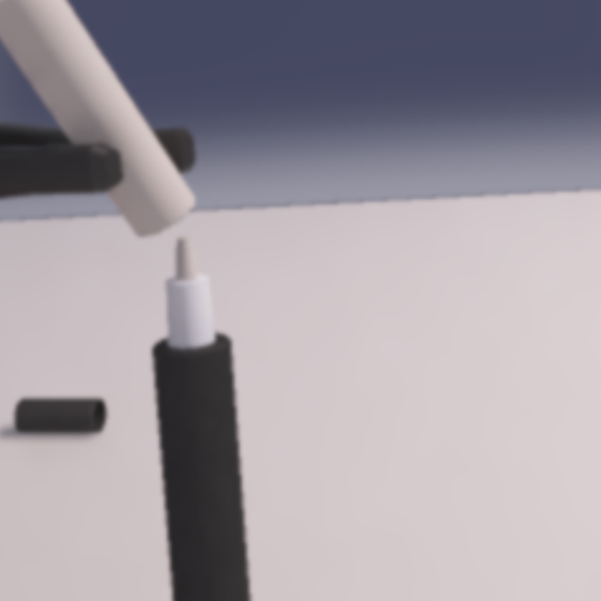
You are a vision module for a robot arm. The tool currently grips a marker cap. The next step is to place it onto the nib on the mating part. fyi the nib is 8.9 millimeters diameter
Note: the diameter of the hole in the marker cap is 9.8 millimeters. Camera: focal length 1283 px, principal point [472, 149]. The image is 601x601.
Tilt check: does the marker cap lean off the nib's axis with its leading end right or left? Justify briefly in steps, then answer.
Leading end at [165, 216]
30 mm back along its center line: [79, 88]
If it were straight, that would be at [152, 60]
The difference has a component of 74.1 px left
At about 5.57 px/mm, that's 74.1 / 5.57 = 13.3 mm
Its rear end leans asin(13.3 / 30) = 26° that way, so its leading end points right
Answer: Right
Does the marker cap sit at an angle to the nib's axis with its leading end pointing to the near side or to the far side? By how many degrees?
Far side, 15 degrees
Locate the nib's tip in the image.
[183, 237]
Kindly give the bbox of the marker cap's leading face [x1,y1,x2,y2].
[135, 195, 195, 238]
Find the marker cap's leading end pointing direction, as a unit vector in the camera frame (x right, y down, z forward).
[0.42, 0.80, 0.43]
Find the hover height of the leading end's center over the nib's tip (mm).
4.0 mm
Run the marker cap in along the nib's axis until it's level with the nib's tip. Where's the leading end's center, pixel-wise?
[167, 236]
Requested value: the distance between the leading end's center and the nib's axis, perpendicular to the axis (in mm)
3.8 mm
